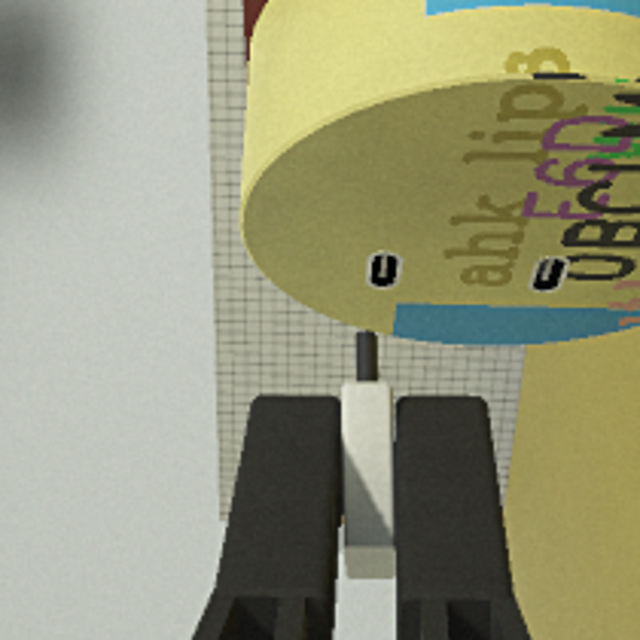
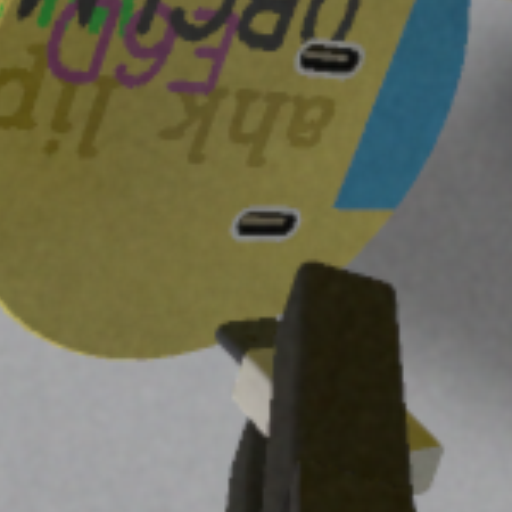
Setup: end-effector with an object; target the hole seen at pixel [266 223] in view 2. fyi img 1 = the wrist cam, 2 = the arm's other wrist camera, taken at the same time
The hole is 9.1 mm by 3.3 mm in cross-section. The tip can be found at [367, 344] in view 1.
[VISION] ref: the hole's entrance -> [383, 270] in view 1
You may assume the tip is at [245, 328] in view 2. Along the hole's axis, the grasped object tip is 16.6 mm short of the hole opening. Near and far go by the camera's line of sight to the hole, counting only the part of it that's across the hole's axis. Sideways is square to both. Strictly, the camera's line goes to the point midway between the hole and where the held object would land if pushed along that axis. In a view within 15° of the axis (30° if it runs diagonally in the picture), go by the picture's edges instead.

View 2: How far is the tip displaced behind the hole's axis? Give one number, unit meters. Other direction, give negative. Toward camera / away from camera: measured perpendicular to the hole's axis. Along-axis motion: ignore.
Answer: -0.0098
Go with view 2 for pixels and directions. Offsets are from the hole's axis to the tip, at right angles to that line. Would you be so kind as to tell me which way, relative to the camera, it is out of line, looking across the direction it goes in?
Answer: Toward the camera
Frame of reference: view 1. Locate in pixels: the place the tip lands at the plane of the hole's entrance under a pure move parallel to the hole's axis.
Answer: [366, 219]
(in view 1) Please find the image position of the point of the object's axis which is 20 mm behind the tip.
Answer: [369, 519]
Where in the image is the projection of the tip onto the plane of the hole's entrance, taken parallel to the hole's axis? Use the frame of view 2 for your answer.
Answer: [167, 244]
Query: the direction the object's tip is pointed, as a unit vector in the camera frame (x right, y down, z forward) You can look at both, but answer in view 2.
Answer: [-0.54, -0.37, 0.75]
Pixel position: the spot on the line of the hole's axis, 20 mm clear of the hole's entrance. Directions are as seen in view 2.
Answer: [368, 319]
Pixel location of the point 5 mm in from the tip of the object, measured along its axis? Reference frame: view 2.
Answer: [272, 355]
